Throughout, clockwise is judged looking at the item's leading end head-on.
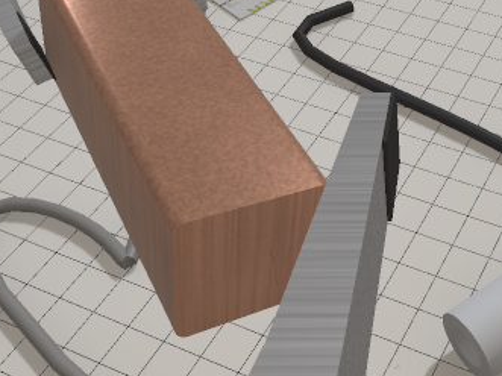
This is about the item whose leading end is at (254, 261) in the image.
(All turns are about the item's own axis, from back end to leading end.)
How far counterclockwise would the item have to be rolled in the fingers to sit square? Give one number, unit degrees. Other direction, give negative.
+20
